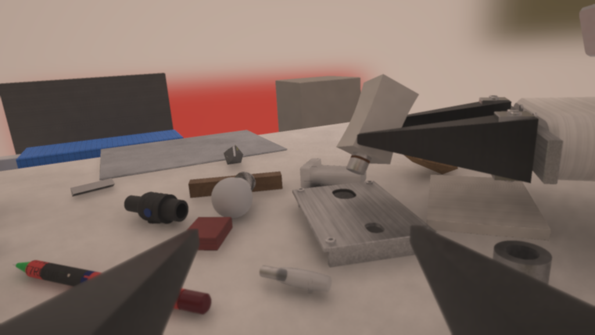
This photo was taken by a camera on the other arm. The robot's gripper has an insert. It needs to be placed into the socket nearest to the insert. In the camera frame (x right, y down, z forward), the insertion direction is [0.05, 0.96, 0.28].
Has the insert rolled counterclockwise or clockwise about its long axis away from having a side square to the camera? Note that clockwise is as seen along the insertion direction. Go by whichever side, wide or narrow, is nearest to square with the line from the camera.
counterclockwise
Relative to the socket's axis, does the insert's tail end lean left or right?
right
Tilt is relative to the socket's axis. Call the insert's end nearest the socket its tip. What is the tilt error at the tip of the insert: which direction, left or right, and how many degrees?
Left, 24°
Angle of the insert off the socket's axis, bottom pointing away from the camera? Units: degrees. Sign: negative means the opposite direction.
-25
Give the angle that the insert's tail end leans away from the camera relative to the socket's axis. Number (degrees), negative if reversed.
+25
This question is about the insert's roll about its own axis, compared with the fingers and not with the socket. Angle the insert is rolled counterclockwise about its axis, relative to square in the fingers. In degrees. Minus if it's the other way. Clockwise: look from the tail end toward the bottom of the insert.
+25
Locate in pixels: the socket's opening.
(344, 193)
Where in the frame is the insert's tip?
(355, 171)
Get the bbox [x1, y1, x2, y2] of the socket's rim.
[333, 189, 355, 198]
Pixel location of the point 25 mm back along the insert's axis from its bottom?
(369, 138)
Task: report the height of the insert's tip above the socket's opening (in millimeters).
14.9
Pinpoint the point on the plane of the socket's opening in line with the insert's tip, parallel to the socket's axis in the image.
(355, 192)
